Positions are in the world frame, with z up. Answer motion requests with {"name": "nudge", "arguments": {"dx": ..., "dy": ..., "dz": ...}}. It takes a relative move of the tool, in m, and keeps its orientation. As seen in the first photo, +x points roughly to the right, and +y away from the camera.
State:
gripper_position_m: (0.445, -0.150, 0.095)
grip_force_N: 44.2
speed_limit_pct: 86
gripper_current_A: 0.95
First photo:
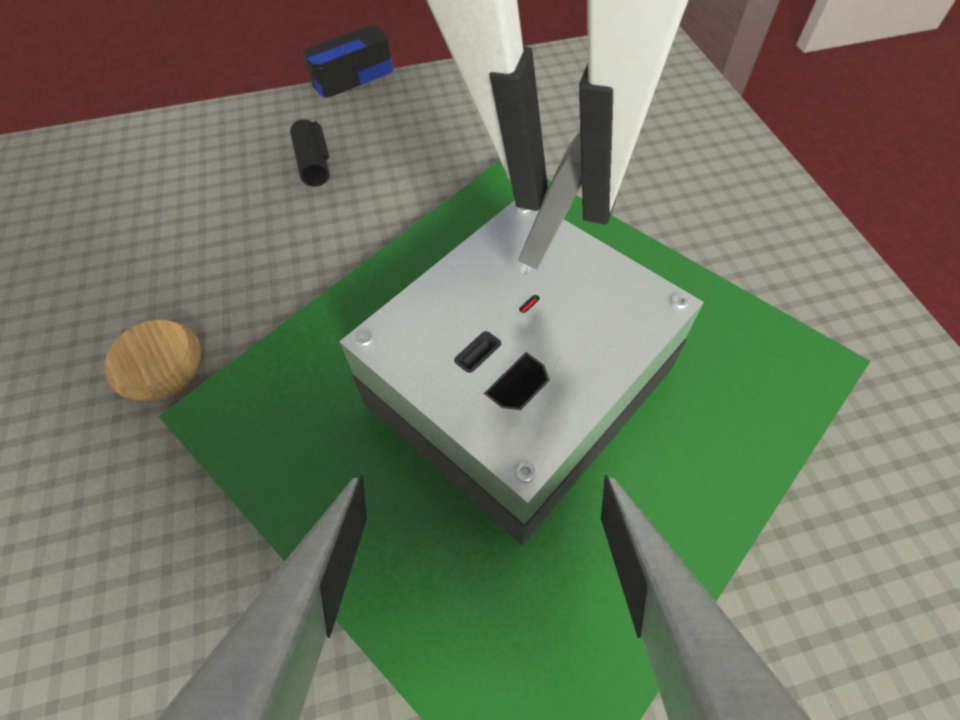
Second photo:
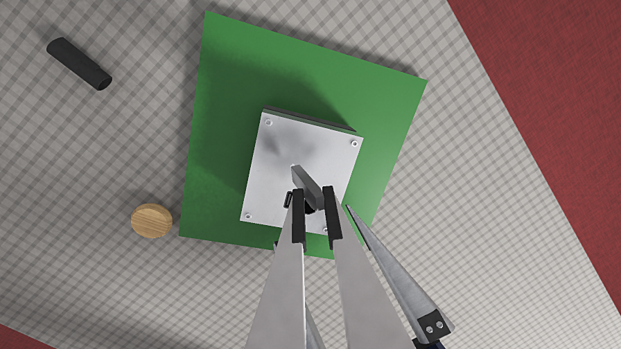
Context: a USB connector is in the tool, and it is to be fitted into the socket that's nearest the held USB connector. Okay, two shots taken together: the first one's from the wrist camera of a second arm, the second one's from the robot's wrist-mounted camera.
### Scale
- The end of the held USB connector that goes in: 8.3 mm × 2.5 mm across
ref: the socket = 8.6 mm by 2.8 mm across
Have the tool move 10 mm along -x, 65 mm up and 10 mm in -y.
{"name": "nudge", "arguments": {"dx": -0.010, "dy": -0.010, "dz": 0.065}}
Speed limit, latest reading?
86%
